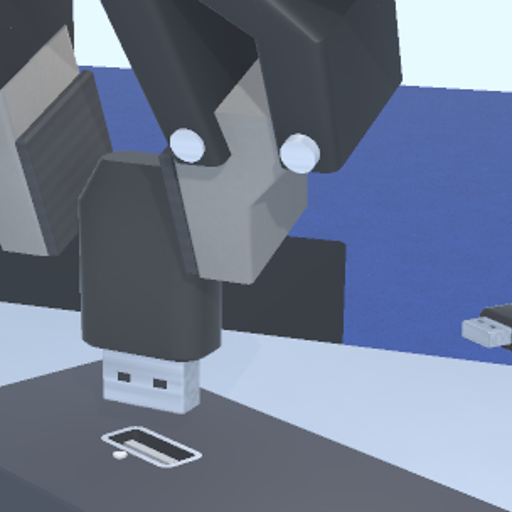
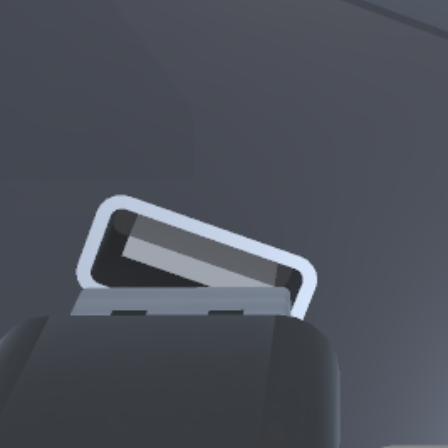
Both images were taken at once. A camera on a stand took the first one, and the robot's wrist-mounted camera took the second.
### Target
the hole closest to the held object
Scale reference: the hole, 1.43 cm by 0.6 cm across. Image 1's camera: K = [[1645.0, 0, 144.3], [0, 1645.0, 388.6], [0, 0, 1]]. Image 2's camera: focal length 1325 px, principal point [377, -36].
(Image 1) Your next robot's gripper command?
Roll the held object 21.0° clockwise, as seen from its tail end. Then guide it straight in.
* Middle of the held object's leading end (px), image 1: [151, 402]
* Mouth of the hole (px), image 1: [150, 446]
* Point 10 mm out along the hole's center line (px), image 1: [150, 382]
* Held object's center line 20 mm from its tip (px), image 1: [150, 270]
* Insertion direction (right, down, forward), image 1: [0.01, 0.94, 0.34]
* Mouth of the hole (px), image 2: [197, 276]
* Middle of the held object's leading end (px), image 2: [186, 323]
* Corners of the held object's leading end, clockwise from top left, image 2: [80, 286], [290, 285], [291, 360], [83, 361]
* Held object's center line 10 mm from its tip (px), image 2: [164, 404]
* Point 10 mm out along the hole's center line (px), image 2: [177, 344]
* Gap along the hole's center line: 0.007 m
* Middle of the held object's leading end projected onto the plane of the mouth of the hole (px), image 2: [199, 276]
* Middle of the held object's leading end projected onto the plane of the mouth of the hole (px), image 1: [151, 446]
